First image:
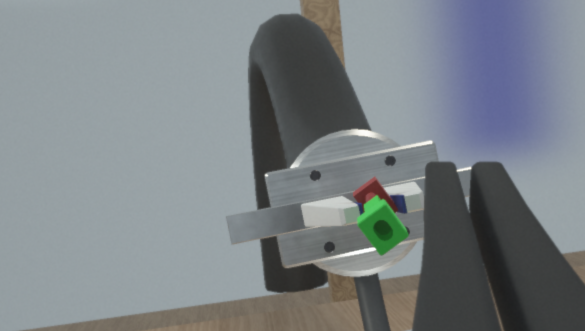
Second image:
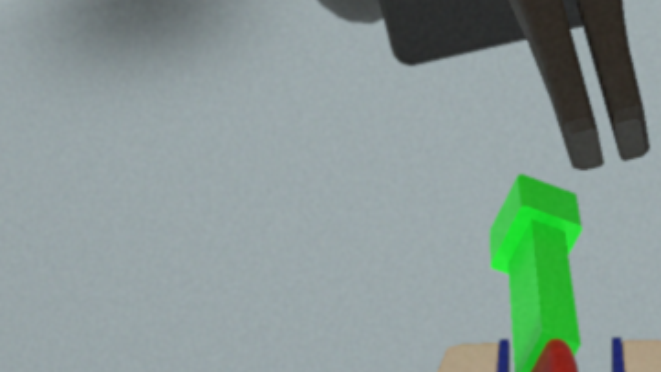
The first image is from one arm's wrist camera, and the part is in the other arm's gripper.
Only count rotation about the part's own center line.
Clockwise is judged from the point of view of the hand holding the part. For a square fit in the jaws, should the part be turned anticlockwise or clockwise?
Anticlockwise
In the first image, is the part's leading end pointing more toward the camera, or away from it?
Toward
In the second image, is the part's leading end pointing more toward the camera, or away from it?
Away
